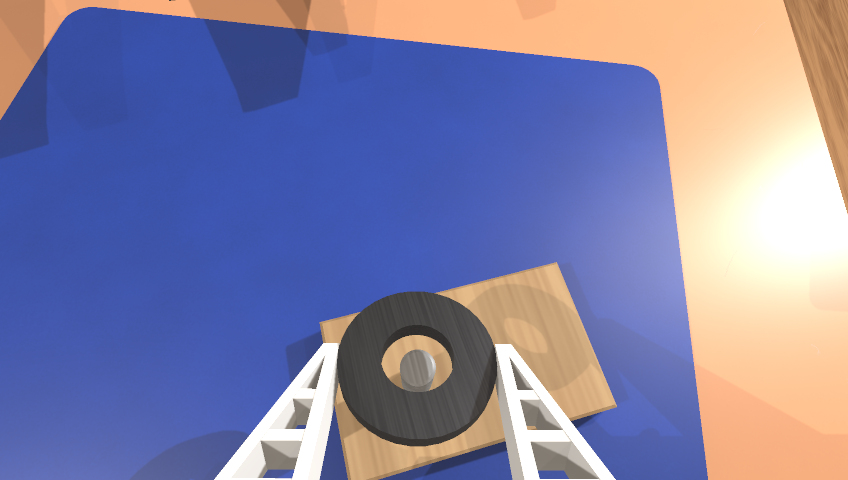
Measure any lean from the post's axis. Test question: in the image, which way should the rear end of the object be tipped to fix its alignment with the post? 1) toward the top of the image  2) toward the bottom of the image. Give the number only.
2
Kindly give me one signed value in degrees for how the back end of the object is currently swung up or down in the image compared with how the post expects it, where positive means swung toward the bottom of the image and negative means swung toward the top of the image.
-17°
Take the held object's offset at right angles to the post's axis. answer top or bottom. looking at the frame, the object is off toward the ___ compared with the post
bottom
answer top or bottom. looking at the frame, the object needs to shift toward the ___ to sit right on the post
top
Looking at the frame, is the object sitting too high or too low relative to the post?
Too low
